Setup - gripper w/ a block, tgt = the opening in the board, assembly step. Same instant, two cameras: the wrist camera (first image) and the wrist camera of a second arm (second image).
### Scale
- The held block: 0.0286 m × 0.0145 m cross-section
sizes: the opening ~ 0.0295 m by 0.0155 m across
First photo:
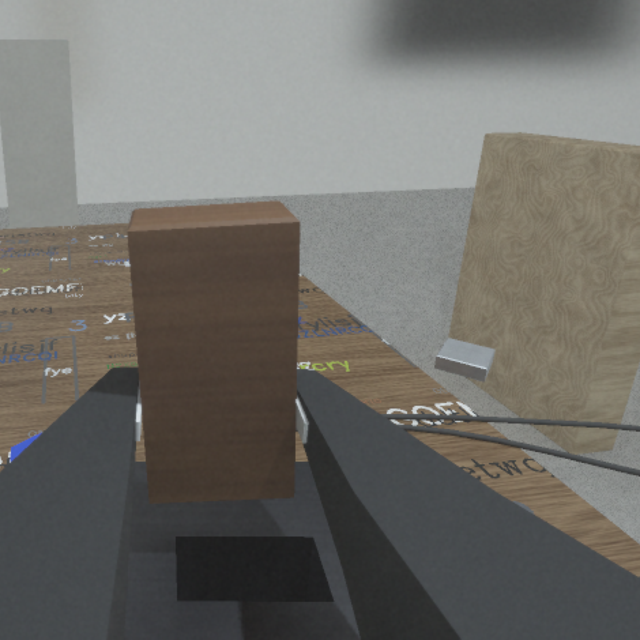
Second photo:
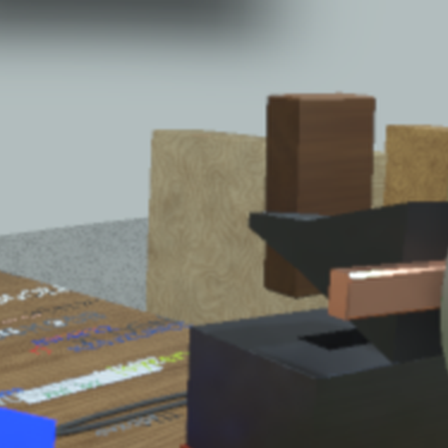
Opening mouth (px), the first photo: (249,566)
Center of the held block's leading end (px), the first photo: (218,478)
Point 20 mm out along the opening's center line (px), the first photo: (254,485)
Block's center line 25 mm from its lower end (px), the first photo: (214,373)
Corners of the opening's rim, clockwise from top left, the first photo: (175,536), (313,536), (334,601), (177,601)
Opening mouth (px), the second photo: (349,337)
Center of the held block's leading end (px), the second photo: (316,287)
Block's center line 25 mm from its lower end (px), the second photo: (319,204)
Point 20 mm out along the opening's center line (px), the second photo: (354,272)
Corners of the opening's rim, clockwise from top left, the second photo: (294,337), (367,326), (402,338), (329,350)
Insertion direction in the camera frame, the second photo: [-0.07, 0.94, 0.34]
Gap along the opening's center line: 13.7 mm
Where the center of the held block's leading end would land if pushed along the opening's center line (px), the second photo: (313,332)
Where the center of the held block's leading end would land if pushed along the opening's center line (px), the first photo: (216,530)
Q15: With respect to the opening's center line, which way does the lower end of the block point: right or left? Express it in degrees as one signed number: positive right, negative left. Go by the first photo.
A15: +3
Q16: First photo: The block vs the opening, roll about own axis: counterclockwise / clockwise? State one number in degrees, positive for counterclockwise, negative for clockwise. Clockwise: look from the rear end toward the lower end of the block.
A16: 0
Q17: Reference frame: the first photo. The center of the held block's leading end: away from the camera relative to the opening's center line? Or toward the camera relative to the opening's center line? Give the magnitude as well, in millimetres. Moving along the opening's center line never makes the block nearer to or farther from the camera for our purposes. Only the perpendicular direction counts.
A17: 8.5 mm away
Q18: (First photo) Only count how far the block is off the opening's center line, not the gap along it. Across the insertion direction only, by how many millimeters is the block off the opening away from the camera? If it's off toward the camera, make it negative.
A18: +8.5 mm
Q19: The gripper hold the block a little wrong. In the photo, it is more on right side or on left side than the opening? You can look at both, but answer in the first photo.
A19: Left side
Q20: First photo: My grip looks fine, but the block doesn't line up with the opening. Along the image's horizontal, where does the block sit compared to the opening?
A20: To the left of it.
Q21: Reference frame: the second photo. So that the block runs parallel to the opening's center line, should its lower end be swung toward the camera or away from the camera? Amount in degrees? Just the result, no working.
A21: 2 degrees toward
